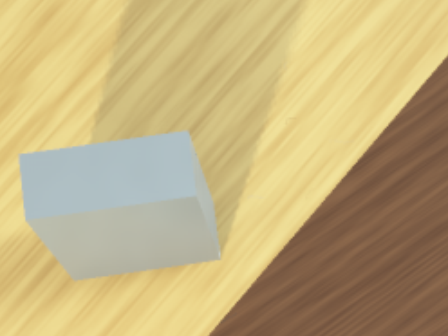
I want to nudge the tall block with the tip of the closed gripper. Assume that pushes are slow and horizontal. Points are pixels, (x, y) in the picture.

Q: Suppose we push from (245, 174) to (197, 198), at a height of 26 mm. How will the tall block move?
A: It slides along with almost no turn.
